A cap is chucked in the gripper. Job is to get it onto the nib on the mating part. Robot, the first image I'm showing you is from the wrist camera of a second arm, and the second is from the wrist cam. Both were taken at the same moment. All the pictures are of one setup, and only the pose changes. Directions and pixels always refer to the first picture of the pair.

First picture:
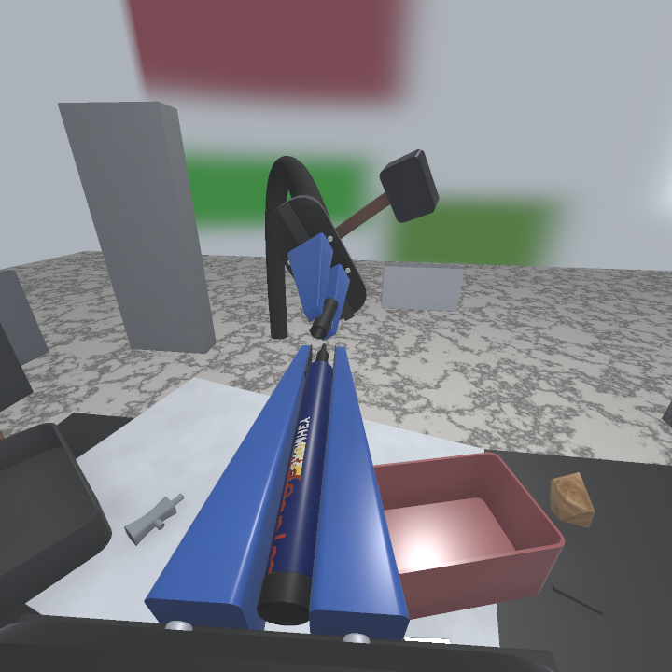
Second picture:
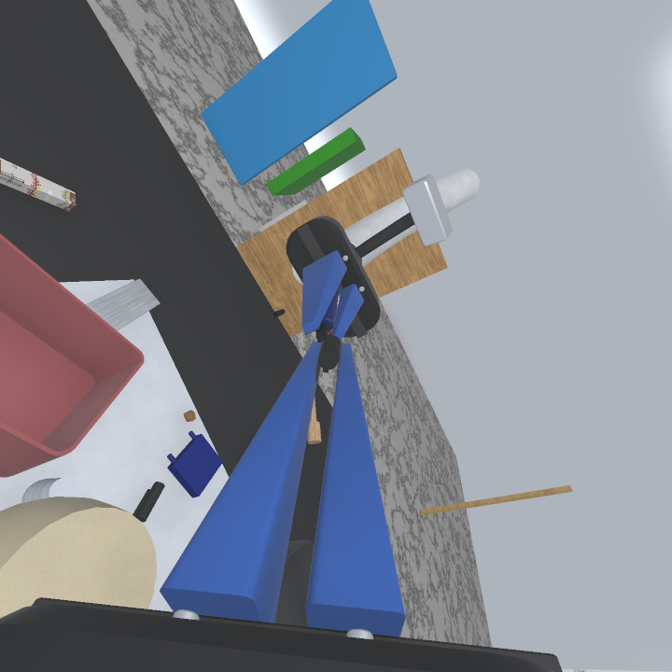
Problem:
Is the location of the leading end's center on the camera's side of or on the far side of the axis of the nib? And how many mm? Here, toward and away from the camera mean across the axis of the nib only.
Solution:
7.0 mm to the camera's side

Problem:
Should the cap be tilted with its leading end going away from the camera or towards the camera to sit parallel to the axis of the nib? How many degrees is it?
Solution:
7° towards

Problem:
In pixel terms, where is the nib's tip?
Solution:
(324, 345)

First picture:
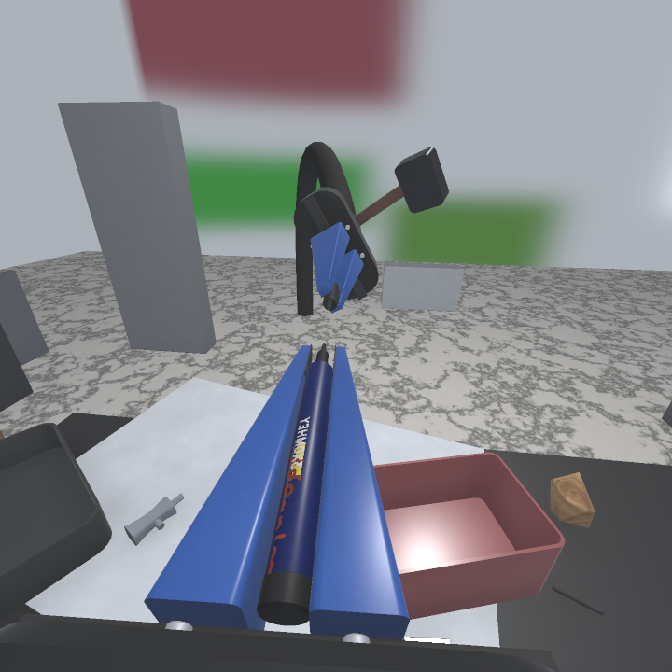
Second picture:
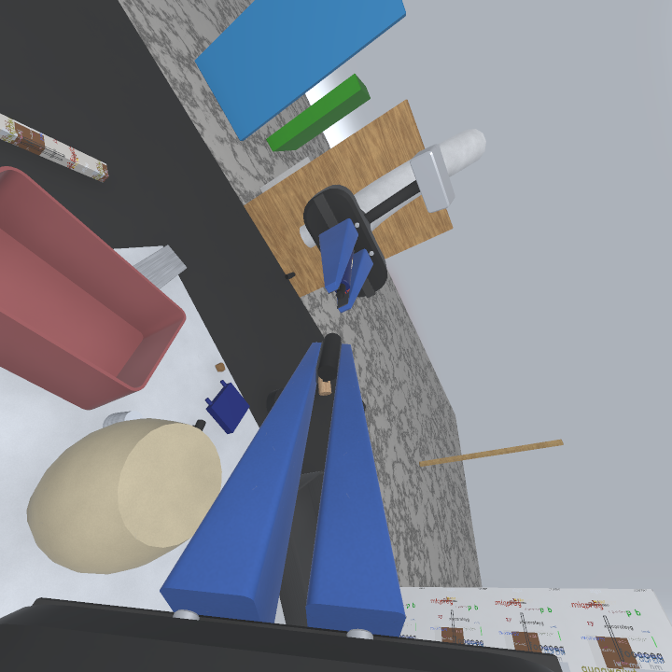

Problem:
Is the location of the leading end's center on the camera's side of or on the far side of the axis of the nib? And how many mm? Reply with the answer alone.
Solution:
0.0 mm

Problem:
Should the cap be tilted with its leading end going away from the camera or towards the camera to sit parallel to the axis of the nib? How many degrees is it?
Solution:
0°

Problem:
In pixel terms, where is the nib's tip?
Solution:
(324, 345)

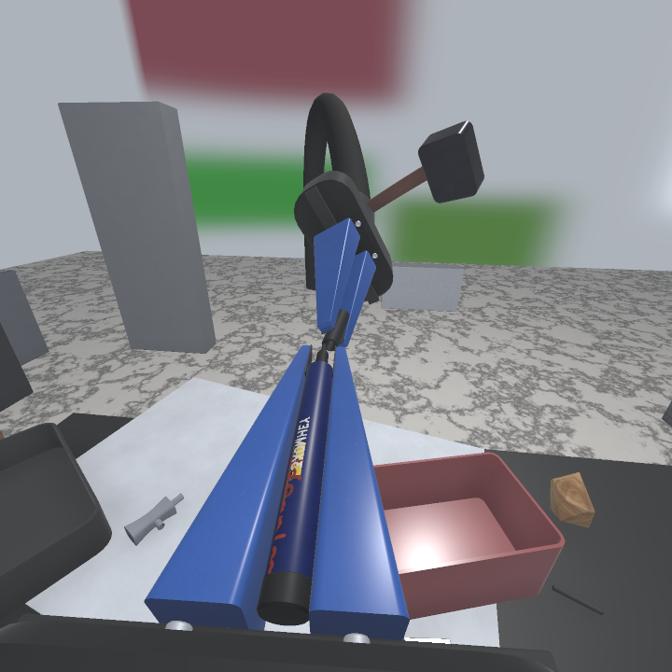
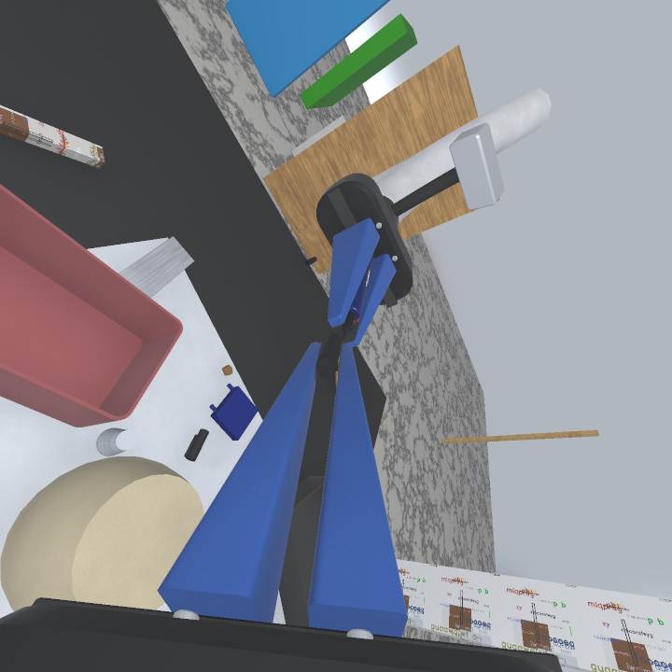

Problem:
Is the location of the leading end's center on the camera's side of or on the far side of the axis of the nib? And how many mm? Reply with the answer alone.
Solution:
3.0 mm to the far side

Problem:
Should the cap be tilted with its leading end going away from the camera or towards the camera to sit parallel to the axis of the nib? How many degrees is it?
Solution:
10° towards

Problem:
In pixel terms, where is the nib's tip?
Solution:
(324, 345)

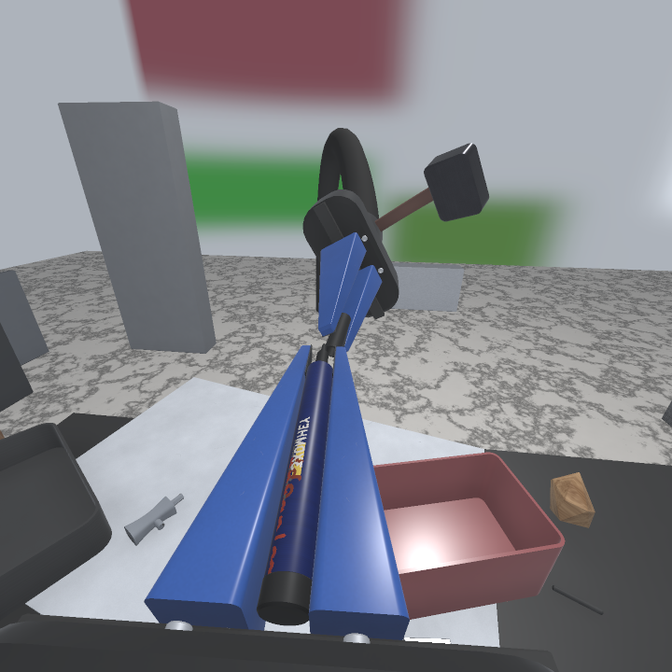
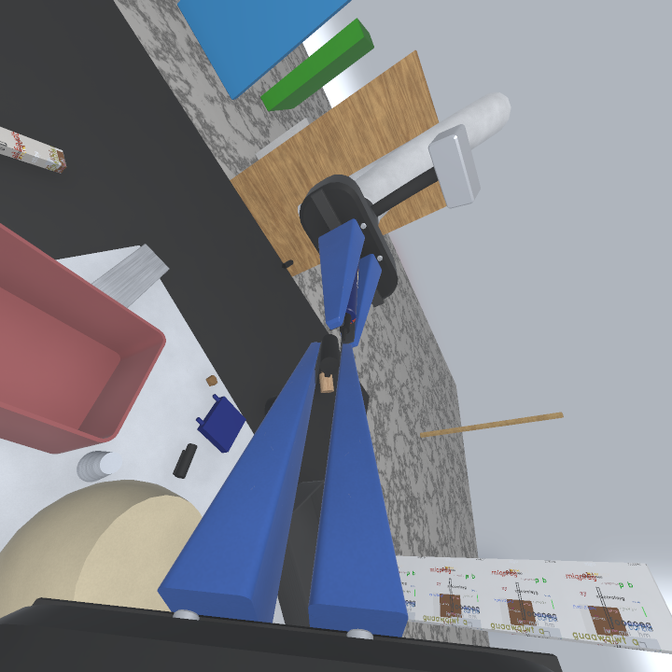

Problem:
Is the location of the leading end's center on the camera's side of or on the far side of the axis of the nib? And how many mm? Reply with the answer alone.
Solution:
6.2 mm to the far side

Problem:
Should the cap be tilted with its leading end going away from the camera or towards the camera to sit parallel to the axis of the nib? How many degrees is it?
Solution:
14° towards

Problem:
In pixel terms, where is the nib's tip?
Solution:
(324, 345)

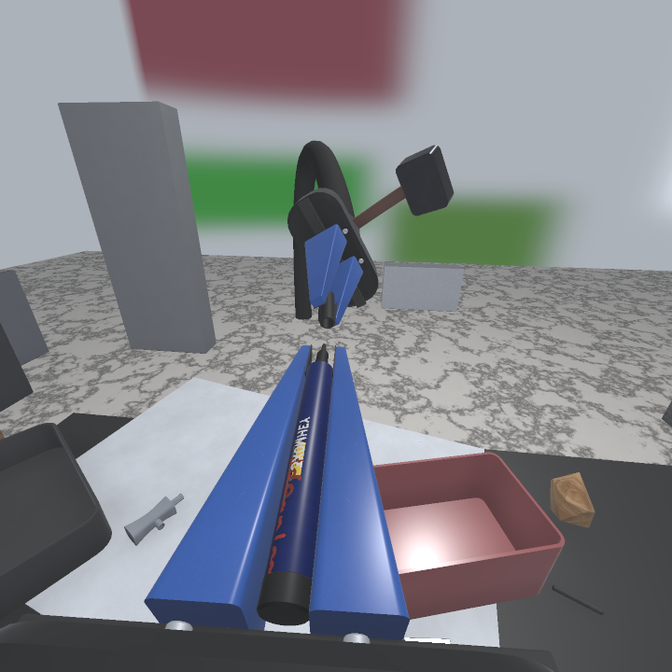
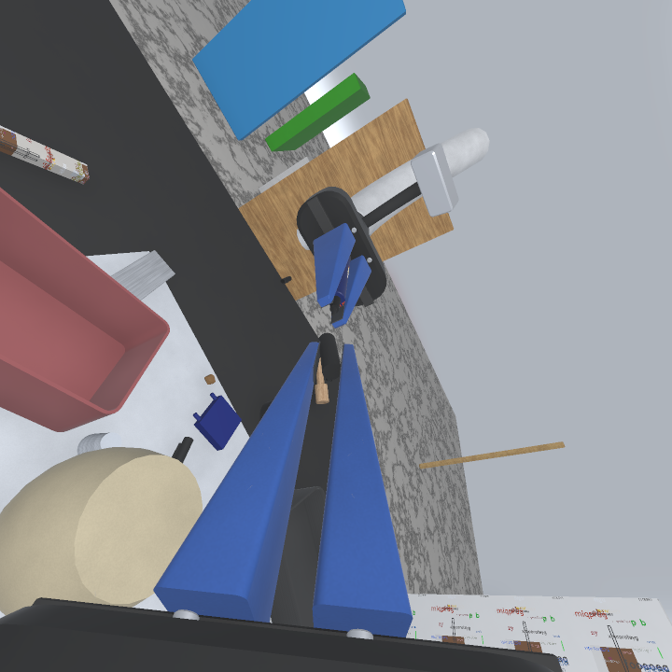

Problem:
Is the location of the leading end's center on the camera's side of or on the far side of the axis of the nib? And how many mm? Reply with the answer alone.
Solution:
1.5 mm to the far side

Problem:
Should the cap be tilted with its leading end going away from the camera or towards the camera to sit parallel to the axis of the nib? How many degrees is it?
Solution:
10° towards

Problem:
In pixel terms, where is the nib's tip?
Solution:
(324, 345)
